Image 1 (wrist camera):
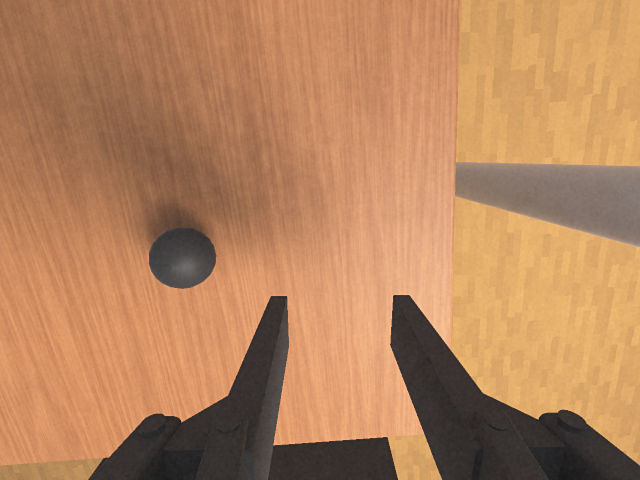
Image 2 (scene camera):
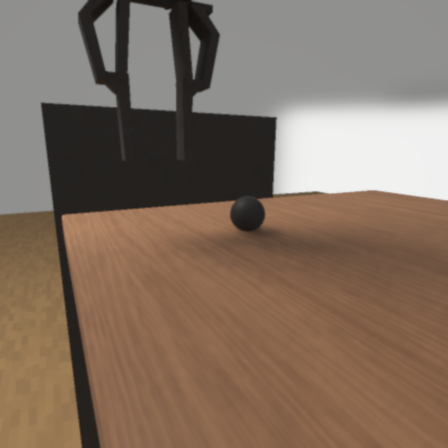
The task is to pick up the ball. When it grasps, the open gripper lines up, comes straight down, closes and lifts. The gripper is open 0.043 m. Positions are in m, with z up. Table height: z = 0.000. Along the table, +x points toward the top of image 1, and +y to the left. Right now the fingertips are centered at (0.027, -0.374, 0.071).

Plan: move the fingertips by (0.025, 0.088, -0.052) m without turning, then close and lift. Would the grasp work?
Yes.

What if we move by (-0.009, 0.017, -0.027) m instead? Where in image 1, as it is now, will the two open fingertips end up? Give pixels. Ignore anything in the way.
(260, 310) and (345, 310)

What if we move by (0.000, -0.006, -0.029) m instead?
(305, 292) and (390, 291)
